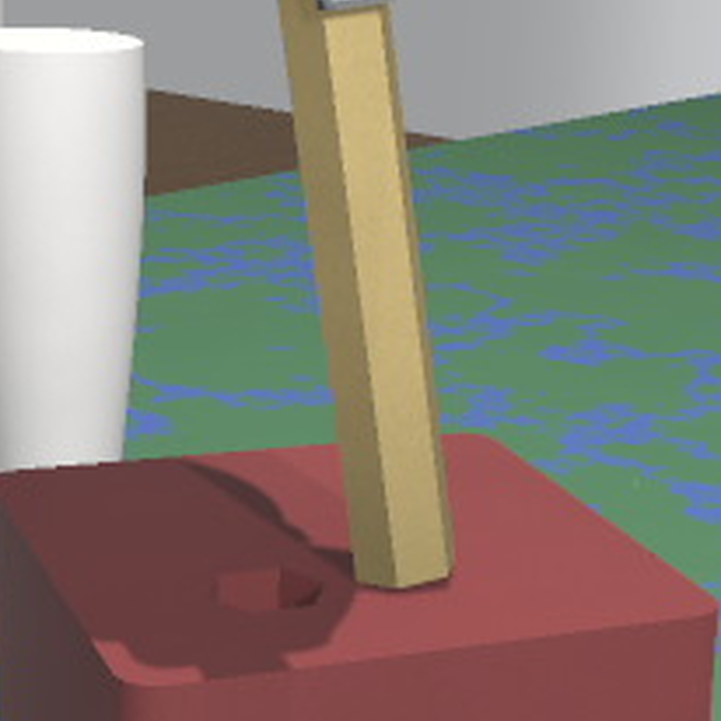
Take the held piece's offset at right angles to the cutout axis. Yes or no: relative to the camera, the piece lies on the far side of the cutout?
Yes
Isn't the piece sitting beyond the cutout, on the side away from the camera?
Yes
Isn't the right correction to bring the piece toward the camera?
Yes
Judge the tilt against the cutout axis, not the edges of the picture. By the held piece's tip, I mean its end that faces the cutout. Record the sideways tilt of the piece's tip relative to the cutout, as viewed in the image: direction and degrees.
Right, 8°
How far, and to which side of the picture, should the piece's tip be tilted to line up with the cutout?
8° to the left
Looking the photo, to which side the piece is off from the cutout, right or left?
Right
